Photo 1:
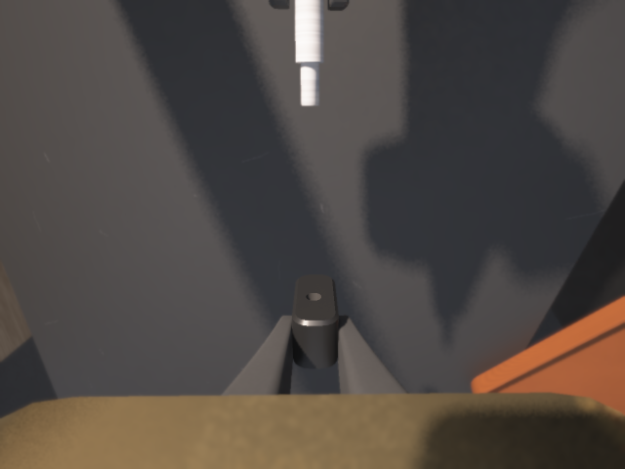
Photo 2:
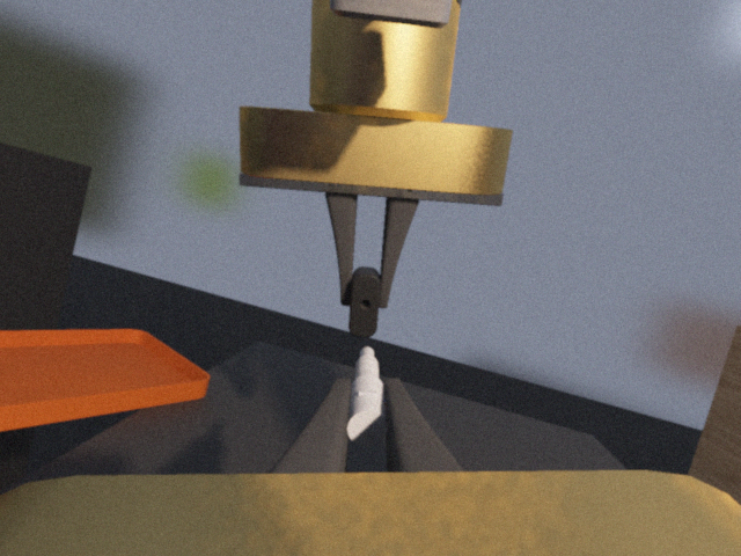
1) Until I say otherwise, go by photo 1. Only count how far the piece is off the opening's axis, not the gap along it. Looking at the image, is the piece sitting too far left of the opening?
Yes

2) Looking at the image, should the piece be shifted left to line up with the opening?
No

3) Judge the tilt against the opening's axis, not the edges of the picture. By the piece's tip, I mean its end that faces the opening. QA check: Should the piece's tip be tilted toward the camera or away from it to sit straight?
The tip should be tilted 3° toward the camera.

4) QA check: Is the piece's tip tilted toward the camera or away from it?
The tip is tilted 3° away from the camera.

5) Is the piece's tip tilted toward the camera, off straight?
No.

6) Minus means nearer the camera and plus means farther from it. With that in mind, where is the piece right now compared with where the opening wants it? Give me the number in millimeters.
-2.2 mm

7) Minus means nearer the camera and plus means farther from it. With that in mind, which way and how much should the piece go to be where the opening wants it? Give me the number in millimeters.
+2.2 mm

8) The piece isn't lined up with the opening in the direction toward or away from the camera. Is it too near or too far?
Too near
